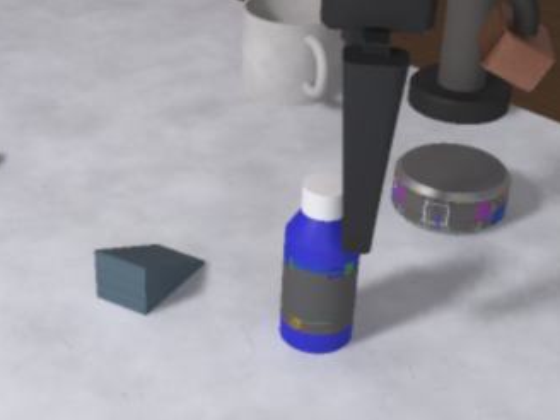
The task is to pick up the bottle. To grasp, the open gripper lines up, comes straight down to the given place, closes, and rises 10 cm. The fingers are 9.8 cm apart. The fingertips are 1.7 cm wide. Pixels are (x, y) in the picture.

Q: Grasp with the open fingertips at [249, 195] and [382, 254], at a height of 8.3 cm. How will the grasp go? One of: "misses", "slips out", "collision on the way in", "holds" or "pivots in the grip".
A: holds
